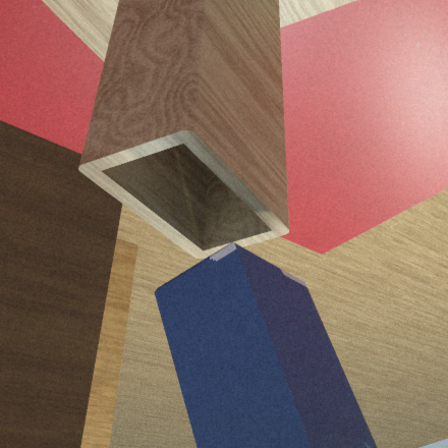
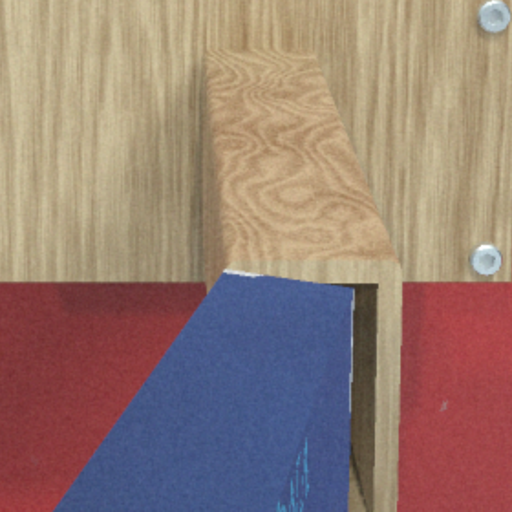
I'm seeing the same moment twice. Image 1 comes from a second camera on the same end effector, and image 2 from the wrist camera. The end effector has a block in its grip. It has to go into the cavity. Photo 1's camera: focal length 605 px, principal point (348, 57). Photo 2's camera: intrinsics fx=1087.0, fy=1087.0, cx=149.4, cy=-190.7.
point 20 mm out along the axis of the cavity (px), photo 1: (185, 315)
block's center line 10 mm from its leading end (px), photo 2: (266, 470)
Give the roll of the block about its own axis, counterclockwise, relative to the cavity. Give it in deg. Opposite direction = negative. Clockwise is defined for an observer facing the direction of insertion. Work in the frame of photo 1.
-0.8
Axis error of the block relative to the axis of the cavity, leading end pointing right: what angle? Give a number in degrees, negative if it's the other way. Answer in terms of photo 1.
-20.2
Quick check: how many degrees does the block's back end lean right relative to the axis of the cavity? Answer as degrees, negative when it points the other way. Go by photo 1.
20.2
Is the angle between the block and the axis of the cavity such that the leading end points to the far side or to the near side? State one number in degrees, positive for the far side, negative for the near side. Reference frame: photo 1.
-0.9
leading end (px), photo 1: (237, 283)
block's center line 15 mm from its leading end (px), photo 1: (269, 370)
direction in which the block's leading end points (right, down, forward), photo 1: [-0.44, -0.69, 0.57]
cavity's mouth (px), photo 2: (311, 408)
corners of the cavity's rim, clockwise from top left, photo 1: (100, 170), (183, 143), (272, 230), (203, 250)
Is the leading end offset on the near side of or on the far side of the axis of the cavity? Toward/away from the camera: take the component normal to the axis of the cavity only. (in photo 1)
far side
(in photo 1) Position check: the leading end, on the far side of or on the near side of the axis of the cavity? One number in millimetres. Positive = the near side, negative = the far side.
-4
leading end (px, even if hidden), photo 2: (285, 423)
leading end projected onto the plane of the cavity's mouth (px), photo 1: (239, 215)
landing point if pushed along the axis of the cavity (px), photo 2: (272, 348)
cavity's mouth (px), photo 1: (194, 203)
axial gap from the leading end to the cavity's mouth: 13 mm
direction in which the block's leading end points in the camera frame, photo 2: [0.30, 0.07, 0.95]
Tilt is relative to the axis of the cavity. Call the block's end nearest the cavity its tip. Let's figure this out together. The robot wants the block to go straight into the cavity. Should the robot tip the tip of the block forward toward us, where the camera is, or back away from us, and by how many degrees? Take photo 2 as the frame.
Forward toward us, 14.2 degrees.
